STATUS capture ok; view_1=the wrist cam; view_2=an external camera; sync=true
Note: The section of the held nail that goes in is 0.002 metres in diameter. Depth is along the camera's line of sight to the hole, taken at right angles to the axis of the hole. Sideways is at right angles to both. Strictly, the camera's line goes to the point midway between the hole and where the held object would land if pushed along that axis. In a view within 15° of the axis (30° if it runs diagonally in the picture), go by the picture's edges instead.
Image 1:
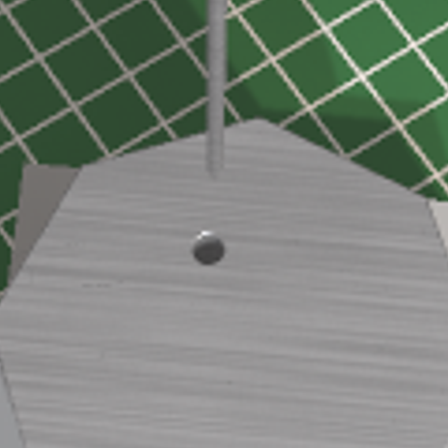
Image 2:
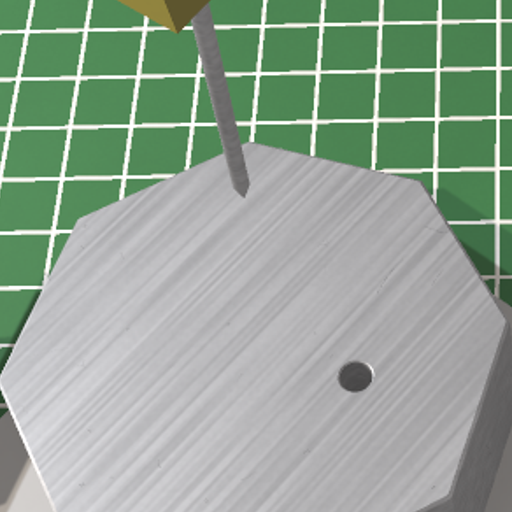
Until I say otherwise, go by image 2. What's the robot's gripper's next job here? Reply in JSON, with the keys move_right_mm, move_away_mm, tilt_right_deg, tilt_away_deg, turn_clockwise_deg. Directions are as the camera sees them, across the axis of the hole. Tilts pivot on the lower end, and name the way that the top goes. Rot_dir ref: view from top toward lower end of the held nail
{"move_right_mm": 5.4, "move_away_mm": -6.5, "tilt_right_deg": -4, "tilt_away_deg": 6, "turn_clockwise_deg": 0}
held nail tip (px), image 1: (214, 180)
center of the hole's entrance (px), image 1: (208, 249)
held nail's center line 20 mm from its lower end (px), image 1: (216, 79)
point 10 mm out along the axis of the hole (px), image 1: (208, 220)
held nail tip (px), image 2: (243, 196)
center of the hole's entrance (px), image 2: (355, 376)
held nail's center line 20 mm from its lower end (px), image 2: (222, 104)
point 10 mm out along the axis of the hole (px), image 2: (344, 343)
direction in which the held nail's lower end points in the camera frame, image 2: [-0.10, 0.37, 0.93]
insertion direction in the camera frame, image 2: [0.01, 0.44, 0.90]
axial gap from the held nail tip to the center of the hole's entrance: 40.4 mm
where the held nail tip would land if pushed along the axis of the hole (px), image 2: (305, 351)
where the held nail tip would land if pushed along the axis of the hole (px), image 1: (213, 302)

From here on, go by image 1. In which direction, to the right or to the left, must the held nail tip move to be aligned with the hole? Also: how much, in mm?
0.7 mm left

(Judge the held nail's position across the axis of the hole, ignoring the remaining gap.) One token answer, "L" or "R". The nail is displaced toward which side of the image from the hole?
R
